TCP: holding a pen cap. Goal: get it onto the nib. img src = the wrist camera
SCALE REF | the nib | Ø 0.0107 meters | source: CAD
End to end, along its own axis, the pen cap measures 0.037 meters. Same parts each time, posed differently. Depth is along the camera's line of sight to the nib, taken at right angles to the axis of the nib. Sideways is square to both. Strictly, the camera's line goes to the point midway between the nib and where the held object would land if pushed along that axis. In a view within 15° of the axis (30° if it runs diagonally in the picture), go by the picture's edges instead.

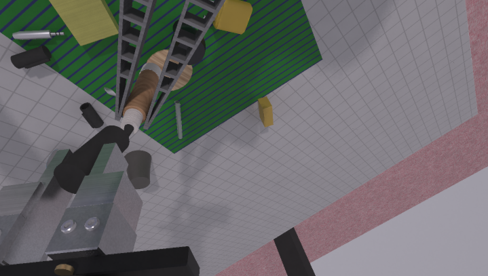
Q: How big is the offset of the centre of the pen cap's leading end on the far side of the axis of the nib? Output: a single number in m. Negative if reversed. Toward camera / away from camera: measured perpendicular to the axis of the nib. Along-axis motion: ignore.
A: -0.0016
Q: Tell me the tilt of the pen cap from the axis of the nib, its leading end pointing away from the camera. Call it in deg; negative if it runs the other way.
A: 7.1
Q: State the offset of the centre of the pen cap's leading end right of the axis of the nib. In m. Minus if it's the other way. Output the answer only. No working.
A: -0.0043
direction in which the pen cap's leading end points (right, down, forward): [0.12, -0.47, 0.87]

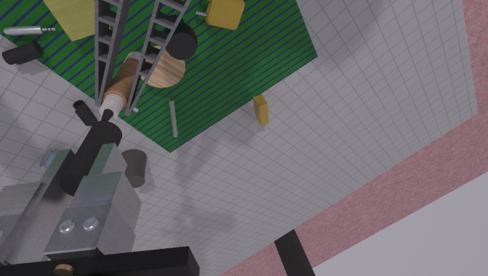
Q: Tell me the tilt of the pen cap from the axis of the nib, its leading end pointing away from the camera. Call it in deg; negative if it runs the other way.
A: 0.0
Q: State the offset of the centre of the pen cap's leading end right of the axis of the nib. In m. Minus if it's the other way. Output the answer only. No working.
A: 0.0039
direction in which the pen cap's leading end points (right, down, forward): [-0.03, -0.65, 0.76]

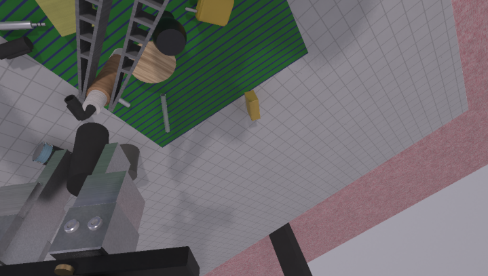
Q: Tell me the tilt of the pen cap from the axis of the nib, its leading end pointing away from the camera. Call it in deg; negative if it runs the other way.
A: 11.5
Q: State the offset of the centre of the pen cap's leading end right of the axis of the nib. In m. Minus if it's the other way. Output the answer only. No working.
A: 0.0071
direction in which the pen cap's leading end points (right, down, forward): [-0.30, -0.61, 0.74]
